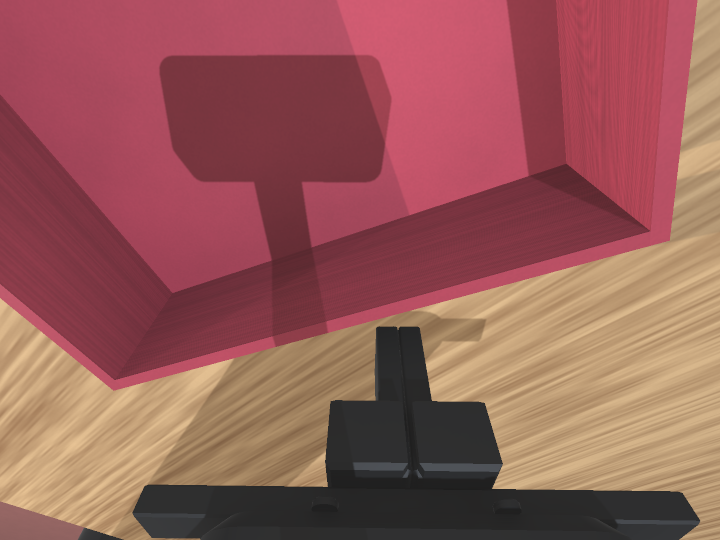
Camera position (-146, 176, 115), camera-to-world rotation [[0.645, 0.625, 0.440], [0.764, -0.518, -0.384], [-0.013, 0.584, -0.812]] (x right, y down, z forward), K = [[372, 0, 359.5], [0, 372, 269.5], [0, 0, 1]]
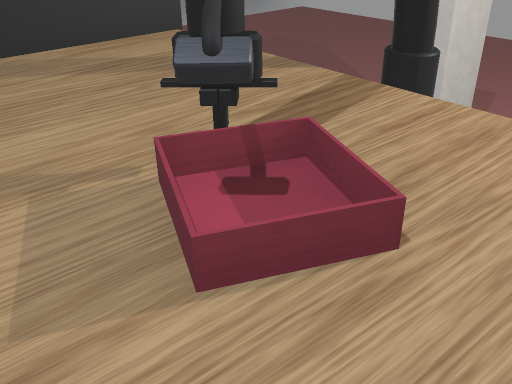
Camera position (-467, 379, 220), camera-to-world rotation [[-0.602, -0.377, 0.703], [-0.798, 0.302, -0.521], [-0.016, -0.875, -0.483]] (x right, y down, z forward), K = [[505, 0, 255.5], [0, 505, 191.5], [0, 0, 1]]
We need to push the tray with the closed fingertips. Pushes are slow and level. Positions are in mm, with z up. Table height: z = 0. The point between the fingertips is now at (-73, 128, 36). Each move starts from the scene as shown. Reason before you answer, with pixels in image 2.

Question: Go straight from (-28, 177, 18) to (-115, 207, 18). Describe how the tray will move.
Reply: Center of mass: (264, 196)
Path: (157, 142) to (172, 182)
Looking along the push, its line passes 69 mm right of the center of mass.
Pushing on the right turns it counterclockwise.
Answer: It slides, and turns counterclockwise by about 20° (seen from above).

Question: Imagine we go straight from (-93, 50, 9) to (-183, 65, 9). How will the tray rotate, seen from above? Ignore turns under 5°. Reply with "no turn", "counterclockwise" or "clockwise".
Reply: Center of mass: (264, 196)
Path: (294, 140) to (345, 173)
Looking along the push, its line passes 90 mm left of the center of mass.
Pushing on the left turns it clockwise.
Answer: clockwise

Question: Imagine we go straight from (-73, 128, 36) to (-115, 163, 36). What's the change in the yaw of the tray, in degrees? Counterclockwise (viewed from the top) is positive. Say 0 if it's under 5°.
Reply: Center of mass: (264, 196)
Path: (221, 128) to (214, 150)
Looking along the push, its line passes 46 mm right of the center of mass.
Pushing on the right turns it counterclockwise.
Answer: 12

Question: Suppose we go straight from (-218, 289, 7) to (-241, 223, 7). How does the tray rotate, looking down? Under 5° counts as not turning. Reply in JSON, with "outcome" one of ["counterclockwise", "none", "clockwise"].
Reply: Center of mass: (264, 196)
Path: (140, 293) to (243, 271)
Looking along the push, its line passes 83 mm right of the center of mass.
Pushing on the right turns it counterclockwise.
Answer: {"outcome": "counterclockwise"}
